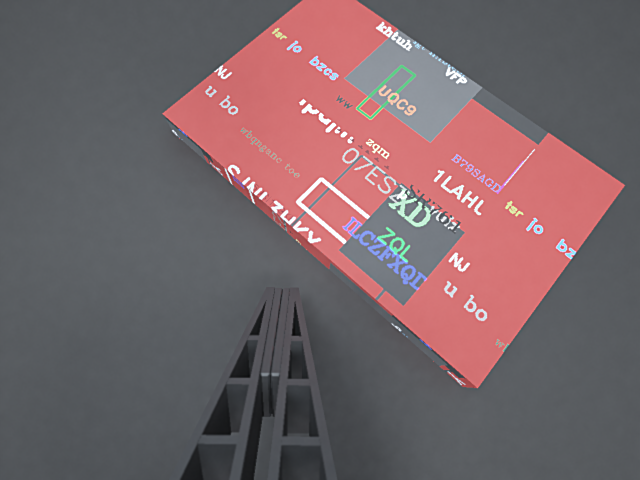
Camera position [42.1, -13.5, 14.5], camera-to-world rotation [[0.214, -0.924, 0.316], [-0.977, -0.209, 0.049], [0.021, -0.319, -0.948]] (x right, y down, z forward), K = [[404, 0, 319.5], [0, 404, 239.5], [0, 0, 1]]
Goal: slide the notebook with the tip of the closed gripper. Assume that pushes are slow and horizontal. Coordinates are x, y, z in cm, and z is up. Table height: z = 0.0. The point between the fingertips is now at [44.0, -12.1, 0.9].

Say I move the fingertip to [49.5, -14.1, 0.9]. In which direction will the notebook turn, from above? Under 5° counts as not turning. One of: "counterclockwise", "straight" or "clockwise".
straight
